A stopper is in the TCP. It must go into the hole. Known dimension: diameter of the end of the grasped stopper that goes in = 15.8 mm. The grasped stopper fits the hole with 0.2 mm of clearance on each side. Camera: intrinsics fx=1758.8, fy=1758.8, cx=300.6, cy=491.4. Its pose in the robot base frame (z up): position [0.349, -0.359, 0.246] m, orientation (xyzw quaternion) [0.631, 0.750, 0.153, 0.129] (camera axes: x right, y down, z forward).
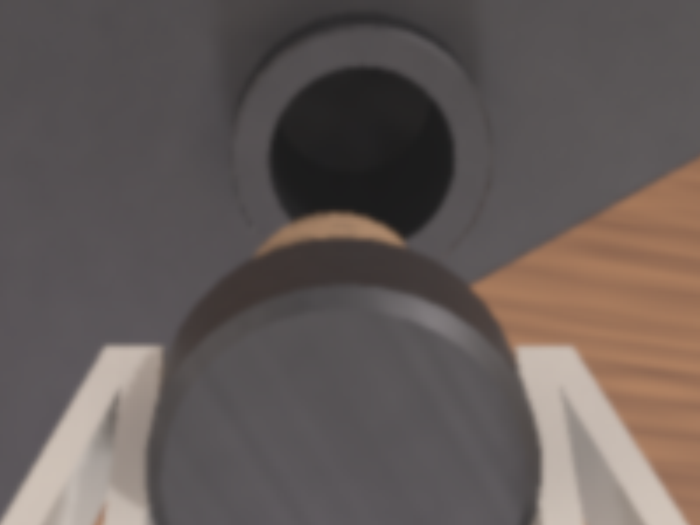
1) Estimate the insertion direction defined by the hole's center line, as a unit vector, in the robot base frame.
[0.00, 0.00, -1.00]
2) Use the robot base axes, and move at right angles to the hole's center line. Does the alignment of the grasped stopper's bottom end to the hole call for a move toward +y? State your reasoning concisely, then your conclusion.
Move to the right ≈ 2.9 mm, along [-0.17, 0.99, 0.00]
Move toward the bottom of the picture ≈ -4.3 mm, along [0.99, 0.17, 0.00]
y: 2.9 × 0.99 + -4.3 × 0.17 = 2.1 mm
Answer: Yes
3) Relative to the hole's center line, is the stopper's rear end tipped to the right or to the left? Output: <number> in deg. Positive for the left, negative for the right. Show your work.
Tip at (333, 308)
30 mm back along its center line: (342, 465)
If it were straight, that would be at (342, 465)
The difference has a component of 0.0 px to the right
At about 17.7 px/mm, that's 0.0 / 17.7 = 0.0 mm
Its rear end leans asin(0.0 / 30) = 0° that way
Answer: 0
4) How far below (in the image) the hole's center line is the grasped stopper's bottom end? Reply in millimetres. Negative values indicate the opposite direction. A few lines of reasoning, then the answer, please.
Tip at (333, 308), hole at (361, 160)
Gap along the axis ≈ 29.3 mm
Pushed straight in, it lands at (328, 209)
Its miss has a component of 48.5 px toward the bottom of the picture
Scale that way ≈ 11.36 px/mm
Offset = 48.5 / 11.36 = 4.3 mm
Answer: 4.3
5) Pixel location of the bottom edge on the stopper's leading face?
(333, 398)
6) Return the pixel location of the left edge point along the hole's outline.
(268, 160)
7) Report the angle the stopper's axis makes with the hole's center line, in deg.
0
